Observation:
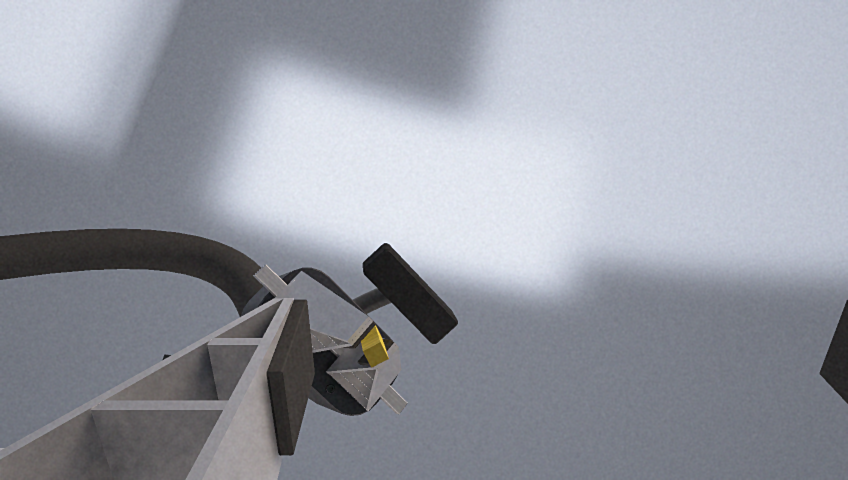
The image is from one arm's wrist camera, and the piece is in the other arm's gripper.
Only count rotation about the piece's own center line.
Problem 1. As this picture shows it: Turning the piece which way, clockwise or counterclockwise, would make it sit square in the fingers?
Counterclockwise
